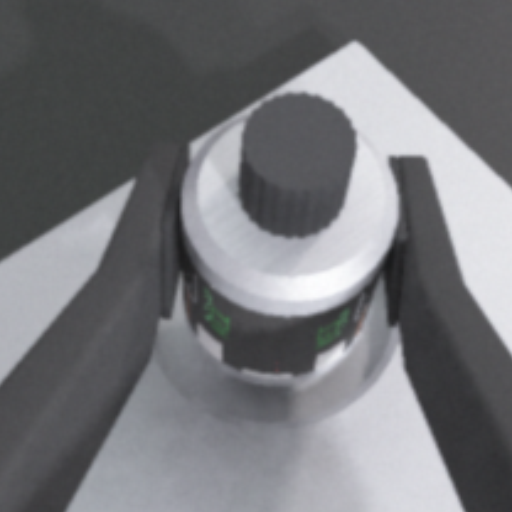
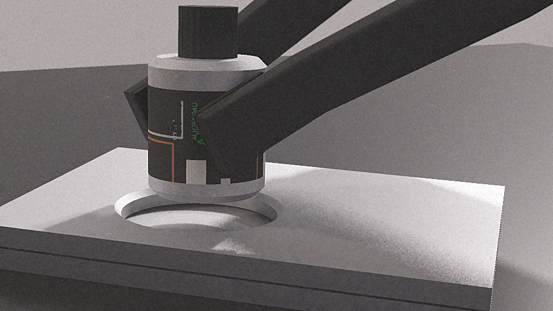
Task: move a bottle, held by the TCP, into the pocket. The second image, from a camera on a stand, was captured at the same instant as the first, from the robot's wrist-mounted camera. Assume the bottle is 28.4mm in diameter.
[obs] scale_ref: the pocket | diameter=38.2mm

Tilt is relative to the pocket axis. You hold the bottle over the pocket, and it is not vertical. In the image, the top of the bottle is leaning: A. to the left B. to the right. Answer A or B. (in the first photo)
B
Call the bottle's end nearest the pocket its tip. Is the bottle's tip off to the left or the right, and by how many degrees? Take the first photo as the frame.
The left, 3°
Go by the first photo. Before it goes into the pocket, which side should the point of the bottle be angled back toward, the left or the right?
It should be angled back toward the right.
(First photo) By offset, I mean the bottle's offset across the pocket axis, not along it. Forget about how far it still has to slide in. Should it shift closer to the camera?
No
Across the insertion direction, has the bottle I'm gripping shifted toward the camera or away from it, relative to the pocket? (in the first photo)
It has shifted toward the camera.
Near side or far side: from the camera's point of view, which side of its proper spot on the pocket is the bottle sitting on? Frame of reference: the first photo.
Near side
